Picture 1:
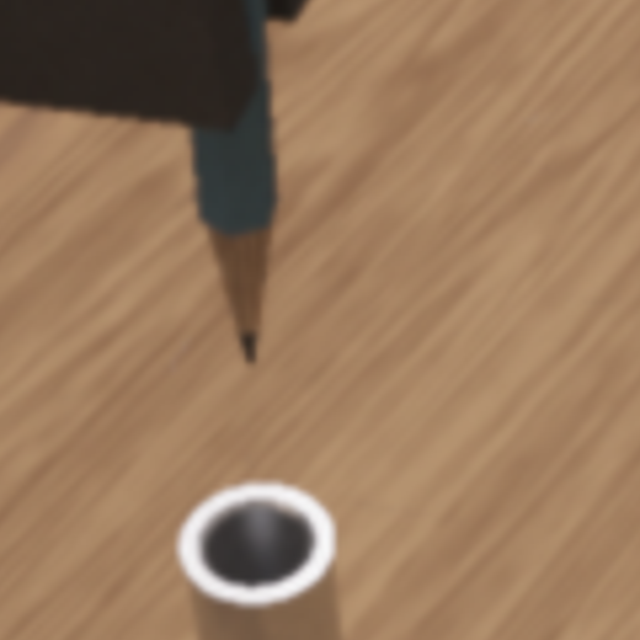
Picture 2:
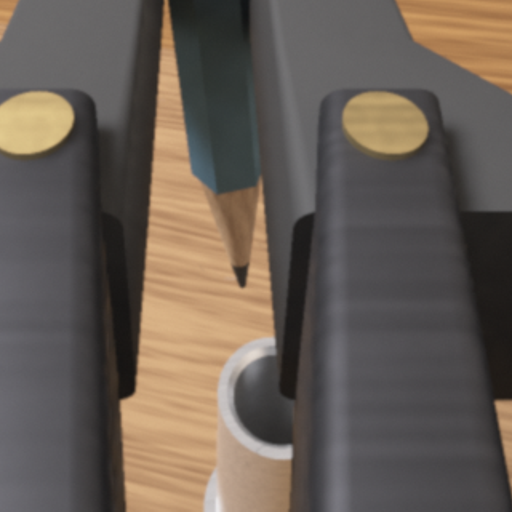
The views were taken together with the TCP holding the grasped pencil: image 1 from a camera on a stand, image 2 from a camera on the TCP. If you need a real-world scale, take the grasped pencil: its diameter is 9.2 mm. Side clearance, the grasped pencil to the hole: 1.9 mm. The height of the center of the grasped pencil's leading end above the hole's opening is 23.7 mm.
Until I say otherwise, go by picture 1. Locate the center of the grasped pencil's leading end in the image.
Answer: [250, 361]

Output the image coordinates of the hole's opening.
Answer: [257, 542]

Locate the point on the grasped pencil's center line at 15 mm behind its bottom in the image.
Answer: [241, 254]

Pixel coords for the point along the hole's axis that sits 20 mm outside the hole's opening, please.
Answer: [240, 422]

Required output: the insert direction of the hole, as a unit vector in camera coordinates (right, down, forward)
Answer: [0.04, 0.56, 0.83]

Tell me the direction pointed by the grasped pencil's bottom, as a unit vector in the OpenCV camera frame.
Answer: [0.02, 0.63, 0.78]

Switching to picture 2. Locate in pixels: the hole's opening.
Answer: [278, 394]

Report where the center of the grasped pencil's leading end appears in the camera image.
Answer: [242, 285]

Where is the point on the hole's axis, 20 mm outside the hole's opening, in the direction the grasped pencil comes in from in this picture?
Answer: [284, 299]

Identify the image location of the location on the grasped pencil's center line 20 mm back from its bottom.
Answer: [230, 170]

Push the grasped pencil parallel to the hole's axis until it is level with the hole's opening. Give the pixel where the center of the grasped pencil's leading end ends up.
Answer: [238, 399]

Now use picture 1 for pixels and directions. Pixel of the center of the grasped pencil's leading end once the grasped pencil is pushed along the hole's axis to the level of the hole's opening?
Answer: [269, 506]

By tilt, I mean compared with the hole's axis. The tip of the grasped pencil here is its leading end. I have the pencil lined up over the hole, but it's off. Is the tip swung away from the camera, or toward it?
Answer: Toward the camera.

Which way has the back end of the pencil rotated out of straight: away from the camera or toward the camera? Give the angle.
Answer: Away from the camera, 5°

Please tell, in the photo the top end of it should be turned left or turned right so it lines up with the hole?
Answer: left

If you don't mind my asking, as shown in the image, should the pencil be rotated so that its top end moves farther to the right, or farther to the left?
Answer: Its top end should move 2° farther to the left.

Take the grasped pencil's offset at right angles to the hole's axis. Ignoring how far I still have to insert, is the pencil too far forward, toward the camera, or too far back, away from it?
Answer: It's too far back.

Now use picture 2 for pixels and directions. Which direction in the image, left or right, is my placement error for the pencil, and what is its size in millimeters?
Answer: Left, 6 mm

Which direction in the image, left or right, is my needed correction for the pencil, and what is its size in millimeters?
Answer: Right, 6 mm
